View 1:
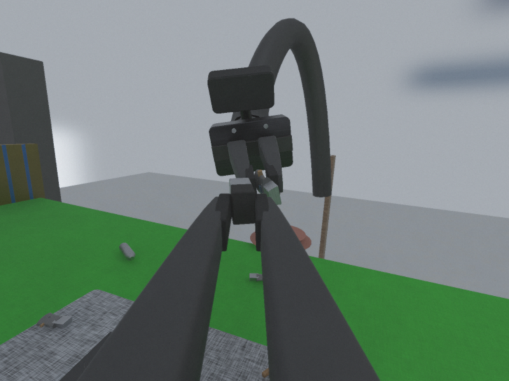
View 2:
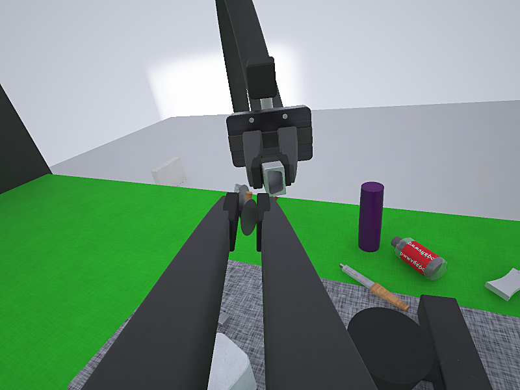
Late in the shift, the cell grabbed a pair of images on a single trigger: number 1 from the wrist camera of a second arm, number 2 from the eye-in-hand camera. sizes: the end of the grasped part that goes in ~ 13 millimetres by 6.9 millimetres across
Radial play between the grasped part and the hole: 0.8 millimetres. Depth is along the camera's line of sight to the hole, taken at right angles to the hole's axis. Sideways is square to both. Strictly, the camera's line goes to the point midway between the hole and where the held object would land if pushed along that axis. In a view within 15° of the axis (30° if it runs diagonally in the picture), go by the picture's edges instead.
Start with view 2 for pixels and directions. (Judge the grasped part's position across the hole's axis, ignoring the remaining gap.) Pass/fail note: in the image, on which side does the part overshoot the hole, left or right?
Left
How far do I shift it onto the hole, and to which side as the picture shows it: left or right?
21.9 mm to the right
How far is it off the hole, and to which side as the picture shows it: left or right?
21.9 mm to the left
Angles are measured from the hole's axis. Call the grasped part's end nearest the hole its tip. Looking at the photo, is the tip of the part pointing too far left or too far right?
It's pointing too far left.
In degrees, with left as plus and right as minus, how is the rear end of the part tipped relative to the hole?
-6°
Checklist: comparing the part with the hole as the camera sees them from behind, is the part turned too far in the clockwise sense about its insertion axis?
Yes
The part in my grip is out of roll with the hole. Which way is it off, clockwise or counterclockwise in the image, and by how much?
Clockwise, by 14°.
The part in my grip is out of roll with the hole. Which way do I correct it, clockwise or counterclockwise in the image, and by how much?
Counterclockwise, by 14°.
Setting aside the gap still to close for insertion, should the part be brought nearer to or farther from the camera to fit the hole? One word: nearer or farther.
nearer
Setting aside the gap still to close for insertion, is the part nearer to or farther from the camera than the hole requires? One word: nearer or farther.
farther
